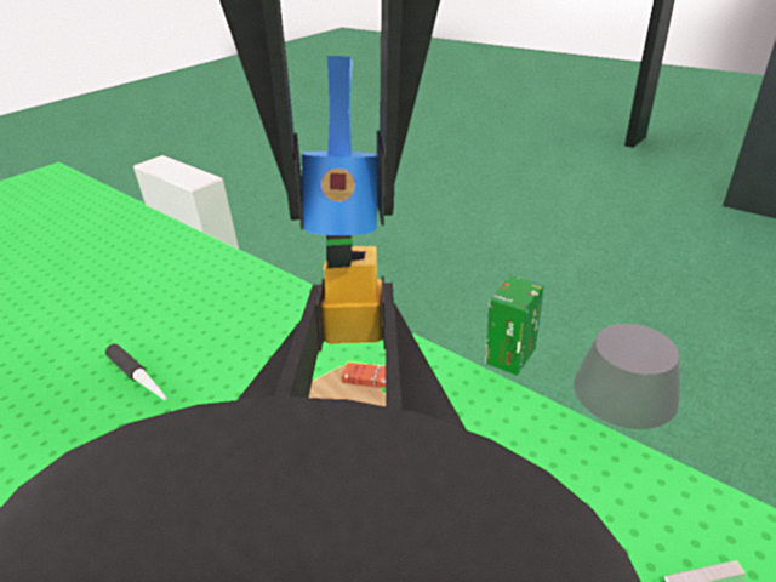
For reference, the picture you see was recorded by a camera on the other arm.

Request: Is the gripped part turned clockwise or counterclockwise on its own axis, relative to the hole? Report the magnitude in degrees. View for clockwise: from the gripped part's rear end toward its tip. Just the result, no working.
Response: Counterclockwise, 1.4°
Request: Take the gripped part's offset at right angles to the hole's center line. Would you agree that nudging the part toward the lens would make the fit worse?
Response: Yes
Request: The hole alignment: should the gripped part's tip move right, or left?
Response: Right
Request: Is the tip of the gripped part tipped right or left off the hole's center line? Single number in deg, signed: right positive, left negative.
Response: -3.2
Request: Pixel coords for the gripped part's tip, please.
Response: (340, 262)
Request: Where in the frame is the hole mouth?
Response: (351, 255)
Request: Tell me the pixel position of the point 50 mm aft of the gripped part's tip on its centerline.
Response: (340, 82)
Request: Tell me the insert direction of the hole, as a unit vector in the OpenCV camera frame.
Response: [0.03, 0.95, 0.30]
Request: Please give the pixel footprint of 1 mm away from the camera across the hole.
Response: 0.8
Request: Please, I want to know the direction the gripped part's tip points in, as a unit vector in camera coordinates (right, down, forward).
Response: [-0.03, 0.96, 0.29]
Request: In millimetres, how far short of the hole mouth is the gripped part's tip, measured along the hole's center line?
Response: 0 mm
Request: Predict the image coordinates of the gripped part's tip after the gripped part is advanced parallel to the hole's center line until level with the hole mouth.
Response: (340, 263)
